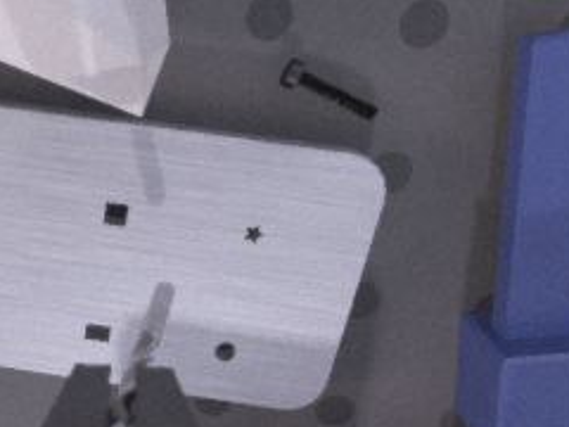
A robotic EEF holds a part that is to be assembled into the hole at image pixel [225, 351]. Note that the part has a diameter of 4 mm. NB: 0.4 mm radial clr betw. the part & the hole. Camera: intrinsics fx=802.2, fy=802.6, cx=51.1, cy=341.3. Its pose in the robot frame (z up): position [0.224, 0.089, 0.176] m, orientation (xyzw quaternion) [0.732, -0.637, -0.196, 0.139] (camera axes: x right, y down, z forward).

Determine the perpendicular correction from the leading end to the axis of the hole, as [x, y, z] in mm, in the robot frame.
[-18.2, -17.0, 0.0]
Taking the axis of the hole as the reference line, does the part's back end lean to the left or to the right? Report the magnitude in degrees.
Left, 8 degrees
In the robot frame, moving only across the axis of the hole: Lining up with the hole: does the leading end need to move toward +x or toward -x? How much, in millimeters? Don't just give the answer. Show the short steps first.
Move to the right ≈ 10.9 mm, along [0.29, -0.96, 0.00]
Move away from the viewer ≈ 22.4 mm, along [-0.96, -0.29, 0.00]
x: 10.9 × 0.29 + 22.4 × -0.96 = -18.3 mm
Final answer: -x, 18.3 mm
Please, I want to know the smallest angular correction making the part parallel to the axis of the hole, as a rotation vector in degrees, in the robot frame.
[8, 0, 0]
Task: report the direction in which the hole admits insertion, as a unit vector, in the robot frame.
[0.00, 0.00, -1.00]
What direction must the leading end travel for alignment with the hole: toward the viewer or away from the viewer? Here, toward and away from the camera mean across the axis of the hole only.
Away
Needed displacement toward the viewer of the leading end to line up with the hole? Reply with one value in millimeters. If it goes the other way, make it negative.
-22.4
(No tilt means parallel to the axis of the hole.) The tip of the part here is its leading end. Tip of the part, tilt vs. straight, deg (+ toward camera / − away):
-2°
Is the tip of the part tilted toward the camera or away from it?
away
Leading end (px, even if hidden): (165, 289)
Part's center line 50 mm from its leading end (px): (121, 417)
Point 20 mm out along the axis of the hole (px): (233, 398)
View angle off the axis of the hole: 28 degrees
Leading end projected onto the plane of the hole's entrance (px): (164, 265)
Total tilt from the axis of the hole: 8 degrees
